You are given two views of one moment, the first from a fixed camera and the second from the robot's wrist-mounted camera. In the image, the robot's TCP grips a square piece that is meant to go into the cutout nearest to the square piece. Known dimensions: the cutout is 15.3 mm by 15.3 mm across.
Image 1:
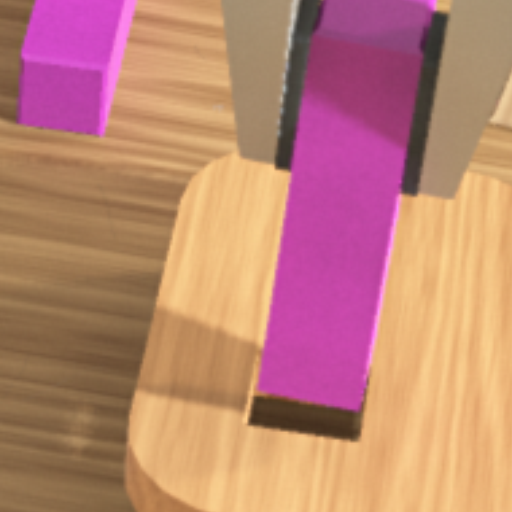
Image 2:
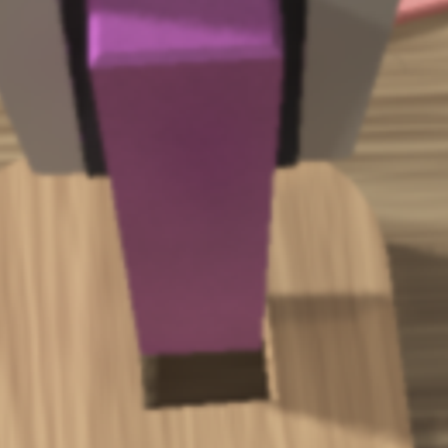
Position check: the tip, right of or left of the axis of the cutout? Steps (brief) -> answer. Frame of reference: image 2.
Tip at x=198, y=297, cutout at x=204, y=342
Gap along the axis ≈ 7.0 mm
Pushed straight in, it lands at x=197, y=318
Its miss has a component of 8.9 px left
Scale that way ≈ 8.63 px/mm
Offset = 8.9 / 8.63 = 1.0 mm
Final answer: left
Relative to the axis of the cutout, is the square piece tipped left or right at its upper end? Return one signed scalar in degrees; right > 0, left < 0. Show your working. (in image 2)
Tip at x=198, y=297
50 mm back along its center line: x=185, y=48
If it were straight, that would be at x=208, y=67
The difference has a component of 23.5 px left
At about 13.06 px/mm, that's 23.5 / 13.06 = 1.8 mm
Its upper end leans asin(1.8 / 50) = 2° that way, so its tip points right
Final answer: -2
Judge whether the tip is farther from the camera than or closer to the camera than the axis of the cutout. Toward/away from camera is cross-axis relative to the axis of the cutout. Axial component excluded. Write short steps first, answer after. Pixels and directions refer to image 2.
Image 2: tip at x=198, y=297, cutout at x=204, y=342
Image 1: tip at x=315, y=370, cutout at x=307, y=395
Let g be the gap along the axis, d the offset away from image 2's camera, and s the offset to the right in image 2
s ≈ -1.0 mm
In image 2 it looks 4.9 mm out along the axis: 0.32 g + 0.95 d + 0.01 s = 4.9
In image 1 it looks 3.4 mm out along the axis: 0.76 g - 0.64 d + 0.11 s = 3.4
Solving: g = 7.0 mm, d = 2.8 mm
Final answer: farther
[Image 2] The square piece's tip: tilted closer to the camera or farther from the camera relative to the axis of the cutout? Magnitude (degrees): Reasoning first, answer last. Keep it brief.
Tip at x=198, y=297
50 mm back along its center line: x=185, y=48
If it were straight, that would be at x=208, y=67
The difference has a component of 18.7 px farther from the camera
At about 11.58 px/mm, that's 18.7 / 11.58 = 1.6 mm
Its upper end leans asin(1.6 / 50) = 2° that way, so its tip points closer to the camera
Final answer: closer, 2 degrees
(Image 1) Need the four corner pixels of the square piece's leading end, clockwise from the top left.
x=277, y=331, x=367, y=349, x=354, y=410, x=262, y=391
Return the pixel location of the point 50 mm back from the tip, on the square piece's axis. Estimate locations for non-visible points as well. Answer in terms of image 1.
x=366, y=69
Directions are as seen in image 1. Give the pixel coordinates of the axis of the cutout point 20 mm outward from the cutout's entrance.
x=322, y=278
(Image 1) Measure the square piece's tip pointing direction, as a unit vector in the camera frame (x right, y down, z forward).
[-0.10, 0.77, 0.63]
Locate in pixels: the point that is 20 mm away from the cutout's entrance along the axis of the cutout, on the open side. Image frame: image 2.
x=208, y=279
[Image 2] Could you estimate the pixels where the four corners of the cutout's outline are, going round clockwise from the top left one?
x=134, y=285, x=264, y=275, x=277, y=400, x=143, y=410
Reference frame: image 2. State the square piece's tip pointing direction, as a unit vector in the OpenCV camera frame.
[0.04, 0.33, 0.94]
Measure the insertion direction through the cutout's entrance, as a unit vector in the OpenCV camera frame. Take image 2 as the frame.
[0.00, 0.29, 0.96]
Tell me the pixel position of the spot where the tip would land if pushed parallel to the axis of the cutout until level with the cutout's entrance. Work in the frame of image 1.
x=310, y=411
